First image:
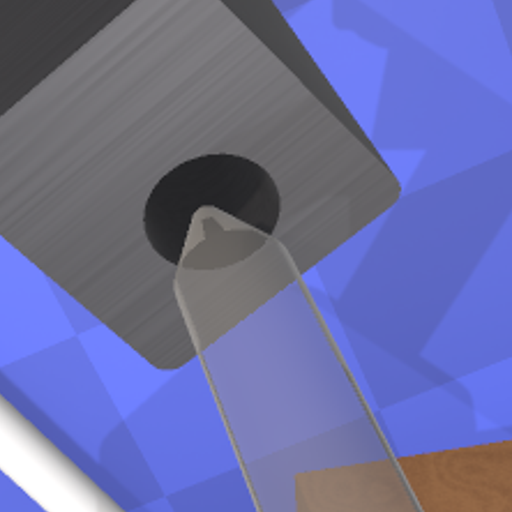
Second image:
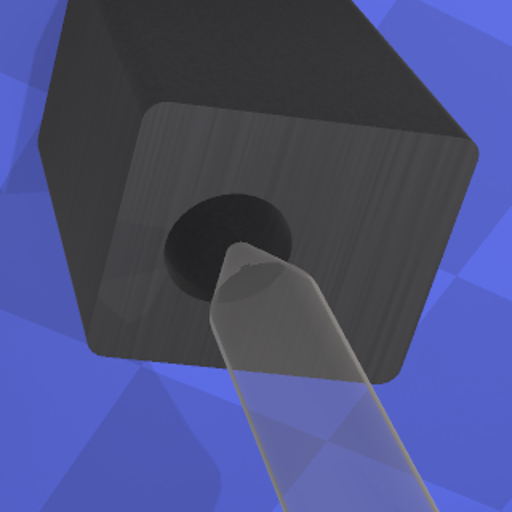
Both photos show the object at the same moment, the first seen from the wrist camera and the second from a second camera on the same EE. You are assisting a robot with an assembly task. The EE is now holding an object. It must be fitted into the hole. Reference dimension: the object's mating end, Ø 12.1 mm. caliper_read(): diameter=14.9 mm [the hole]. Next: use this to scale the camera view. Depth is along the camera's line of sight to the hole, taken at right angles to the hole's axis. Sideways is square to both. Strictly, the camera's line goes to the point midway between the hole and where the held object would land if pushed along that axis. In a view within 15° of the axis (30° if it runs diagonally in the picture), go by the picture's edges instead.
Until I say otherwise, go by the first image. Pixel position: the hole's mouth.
[211, 213]
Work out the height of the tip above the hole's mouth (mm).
1.3 mm
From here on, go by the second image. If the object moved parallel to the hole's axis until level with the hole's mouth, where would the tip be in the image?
[236, 246]
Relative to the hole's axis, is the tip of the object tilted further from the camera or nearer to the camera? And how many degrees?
further, 0.4°
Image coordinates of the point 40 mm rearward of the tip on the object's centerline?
[357, 508]
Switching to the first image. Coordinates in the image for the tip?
[206, 217]
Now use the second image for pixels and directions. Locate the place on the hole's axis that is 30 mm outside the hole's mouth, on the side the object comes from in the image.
[307, 426]
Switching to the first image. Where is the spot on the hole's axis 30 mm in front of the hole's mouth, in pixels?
[299, 401]
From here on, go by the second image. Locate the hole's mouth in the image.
[228, 249]
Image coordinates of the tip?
[239, 253]
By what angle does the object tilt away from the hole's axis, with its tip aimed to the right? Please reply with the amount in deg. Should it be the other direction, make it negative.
0.0
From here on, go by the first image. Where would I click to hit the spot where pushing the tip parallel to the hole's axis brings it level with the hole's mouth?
[203, 210]
